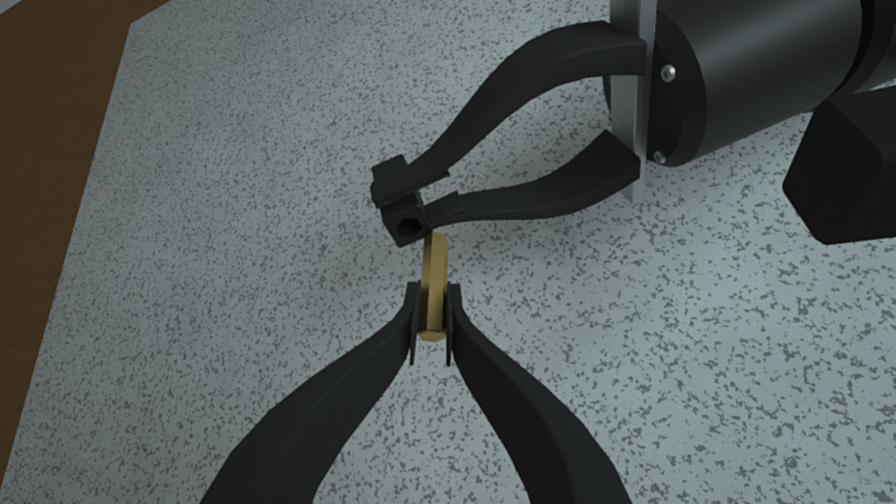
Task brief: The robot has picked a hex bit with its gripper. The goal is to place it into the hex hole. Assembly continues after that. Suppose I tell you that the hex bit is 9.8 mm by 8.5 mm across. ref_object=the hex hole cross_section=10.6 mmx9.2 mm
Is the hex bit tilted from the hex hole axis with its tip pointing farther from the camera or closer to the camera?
Closer
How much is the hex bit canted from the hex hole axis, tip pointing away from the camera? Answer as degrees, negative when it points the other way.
-4
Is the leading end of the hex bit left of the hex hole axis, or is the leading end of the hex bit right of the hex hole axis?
Right
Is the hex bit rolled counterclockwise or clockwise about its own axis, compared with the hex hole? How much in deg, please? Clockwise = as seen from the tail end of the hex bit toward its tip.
Clockwise, 2°
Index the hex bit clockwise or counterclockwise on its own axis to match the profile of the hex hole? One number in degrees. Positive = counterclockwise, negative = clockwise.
2
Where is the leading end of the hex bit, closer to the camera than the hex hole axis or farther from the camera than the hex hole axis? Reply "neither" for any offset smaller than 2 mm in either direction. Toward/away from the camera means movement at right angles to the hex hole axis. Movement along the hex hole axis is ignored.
Farther
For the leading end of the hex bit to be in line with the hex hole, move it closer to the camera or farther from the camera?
Closer
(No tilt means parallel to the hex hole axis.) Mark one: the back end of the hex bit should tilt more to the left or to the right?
right
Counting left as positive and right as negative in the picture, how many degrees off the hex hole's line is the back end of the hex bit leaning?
16°
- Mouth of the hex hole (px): (409, 228)
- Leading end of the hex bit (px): (436, 238)
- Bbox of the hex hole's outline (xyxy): [396, 218, 421, 237]
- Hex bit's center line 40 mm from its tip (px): (431, 330)
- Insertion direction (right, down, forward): [-0.25, -0.68, 0.68]
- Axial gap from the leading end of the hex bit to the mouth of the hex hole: 2.1 mm
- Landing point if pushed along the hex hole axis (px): (435, 235)
